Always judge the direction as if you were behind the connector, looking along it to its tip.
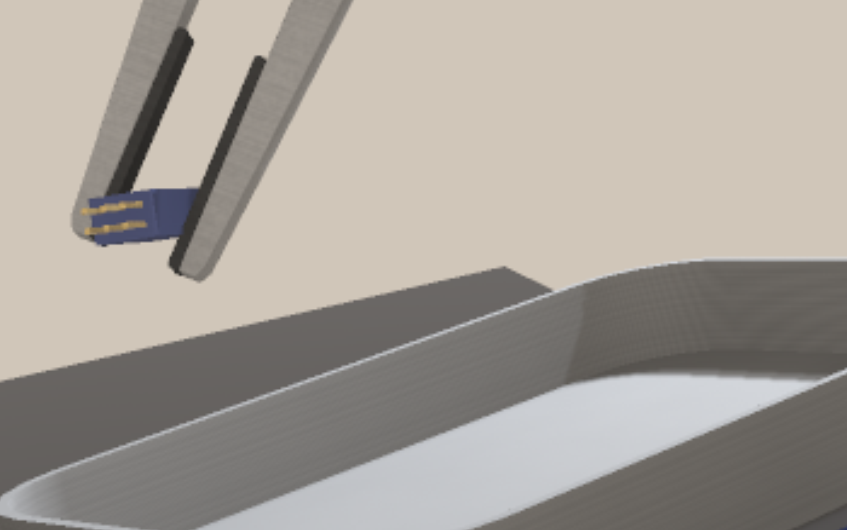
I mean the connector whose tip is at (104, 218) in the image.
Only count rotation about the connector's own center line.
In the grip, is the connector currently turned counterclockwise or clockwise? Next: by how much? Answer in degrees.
28° clockwise
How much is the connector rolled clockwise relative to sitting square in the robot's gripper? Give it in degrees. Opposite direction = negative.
+28
